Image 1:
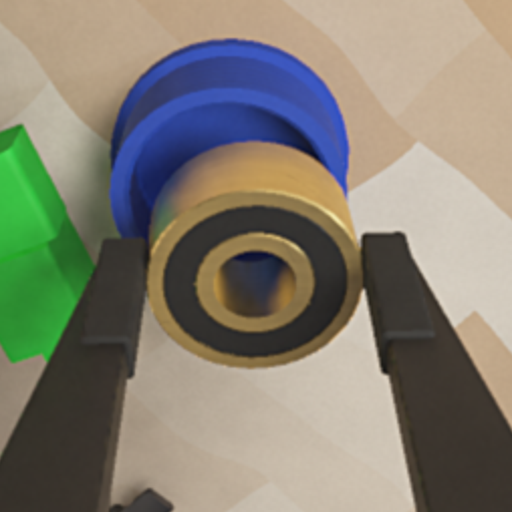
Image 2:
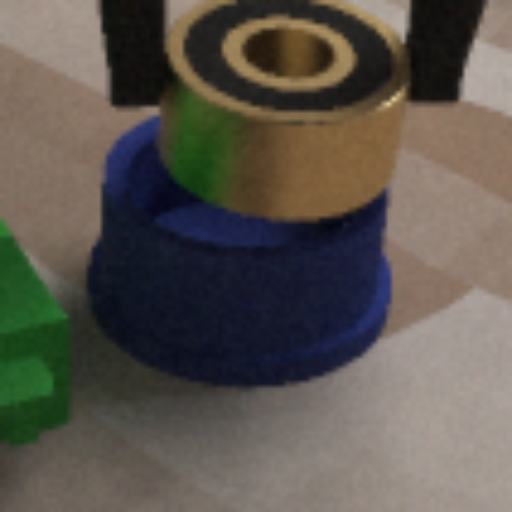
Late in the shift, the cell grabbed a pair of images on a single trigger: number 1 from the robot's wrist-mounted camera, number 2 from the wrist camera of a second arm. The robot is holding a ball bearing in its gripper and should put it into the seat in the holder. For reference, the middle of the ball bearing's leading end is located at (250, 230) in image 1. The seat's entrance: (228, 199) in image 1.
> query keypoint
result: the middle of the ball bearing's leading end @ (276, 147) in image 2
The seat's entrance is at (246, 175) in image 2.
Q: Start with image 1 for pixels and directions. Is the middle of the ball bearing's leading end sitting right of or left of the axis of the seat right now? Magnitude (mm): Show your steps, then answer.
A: Leading end at (250, 230), seat at (228, 199)
Gap along the axis ≈ 6.5 mm
Pushed straight in, it lands at (250, 213)
Its miss has a component of 21.7 px right
Scale that way ≈ 5.72 px/mm
Offset = 21.7 / 5.72 = 3.8 mm
Final answer: 3.8 mm right
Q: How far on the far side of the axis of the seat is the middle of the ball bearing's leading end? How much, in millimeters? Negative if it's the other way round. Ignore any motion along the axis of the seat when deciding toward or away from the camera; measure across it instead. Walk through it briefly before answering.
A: Image 1: leading end at (250, 230), seat at (228, 199)
Image 2: leading end at (276, 147), seat at (246, 175)
Let g be the gap along the axis, d the offset away from image 1's camera, and s the offset to the right in image 1
s ≈ 3.8 mm
In image 1 it looks 5.3 mm out along the axis: 0.45 g + 0.89 d - 0.02 s = 5.3
In image 2 it looks 4.2 mm out along the axis: 0.84 g - 0.53 d + 0.06 s = 4.2
Solving: g = 6.5 mm, d = 2.8 mm
Final answer: 2.8
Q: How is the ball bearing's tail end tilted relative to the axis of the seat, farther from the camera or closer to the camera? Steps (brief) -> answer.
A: If it were straight, the ball bearing would be seen about 28° from end-on
It's seen about 32° from end-on
Its tail end leans 32 - 28 = 4° farther from the camera, so its leading end points closer to the camera
Final answer: Farther
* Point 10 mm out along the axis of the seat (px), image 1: (227, 226)
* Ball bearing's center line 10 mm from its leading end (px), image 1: (253, 263)
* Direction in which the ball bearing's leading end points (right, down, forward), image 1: [0.00, -0.46, 0.89]
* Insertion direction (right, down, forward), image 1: [0.03, -0.41, 0.91]
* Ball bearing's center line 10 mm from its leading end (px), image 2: (284, 88)
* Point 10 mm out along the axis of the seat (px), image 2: (249, 115)
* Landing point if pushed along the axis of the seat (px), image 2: (273, 185)
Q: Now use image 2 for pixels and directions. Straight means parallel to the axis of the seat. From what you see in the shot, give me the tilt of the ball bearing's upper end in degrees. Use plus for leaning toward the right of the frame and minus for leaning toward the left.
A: 2°
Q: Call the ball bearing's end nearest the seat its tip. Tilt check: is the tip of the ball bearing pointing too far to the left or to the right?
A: left
